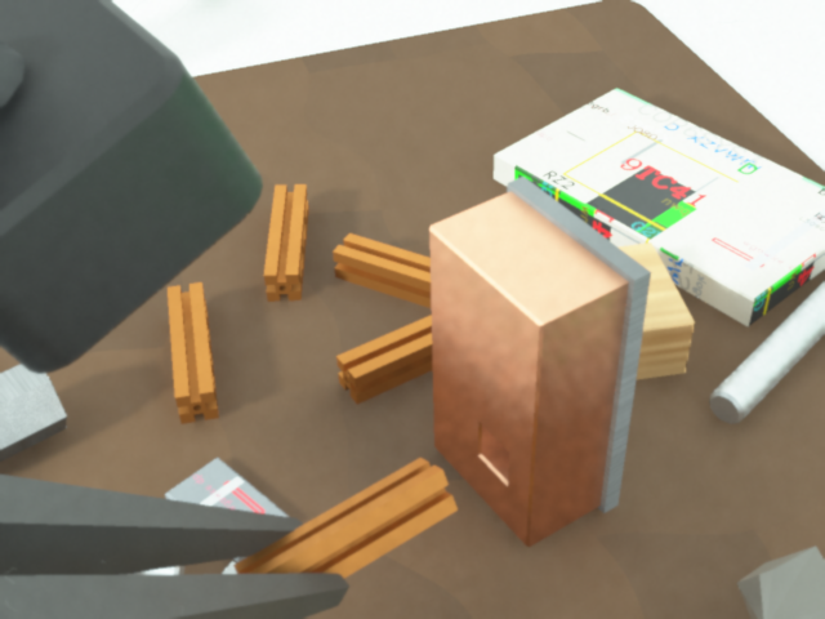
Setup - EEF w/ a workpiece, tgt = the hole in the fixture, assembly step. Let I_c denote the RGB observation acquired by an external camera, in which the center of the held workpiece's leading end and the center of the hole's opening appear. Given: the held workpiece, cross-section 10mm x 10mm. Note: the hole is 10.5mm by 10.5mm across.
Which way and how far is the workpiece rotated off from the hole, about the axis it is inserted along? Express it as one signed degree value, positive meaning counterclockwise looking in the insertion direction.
+27°

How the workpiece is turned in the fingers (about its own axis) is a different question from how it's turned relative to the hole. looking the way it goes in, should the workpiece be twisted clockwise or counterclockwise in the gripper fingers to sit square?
clockwise

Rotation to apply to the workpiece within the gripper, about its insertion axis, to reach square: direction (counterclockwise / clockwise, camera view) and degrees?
clockwise, 27°

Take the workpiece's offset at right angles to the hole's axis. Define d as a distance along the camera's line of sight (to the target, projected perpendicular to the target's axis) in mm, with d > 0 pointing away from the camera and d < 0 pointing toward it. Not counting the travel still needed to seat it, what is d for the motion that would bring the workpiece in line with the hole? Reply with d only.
12

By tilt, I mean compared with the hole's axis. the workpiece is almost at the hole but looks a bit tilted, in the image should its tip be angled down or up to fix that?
its tip should be angled down.

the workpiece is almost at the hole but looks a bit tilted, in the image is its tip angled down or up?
its tip is angled up.

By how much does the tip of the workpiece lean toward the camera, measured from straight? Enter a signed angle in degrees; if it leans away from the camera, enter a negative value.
3°
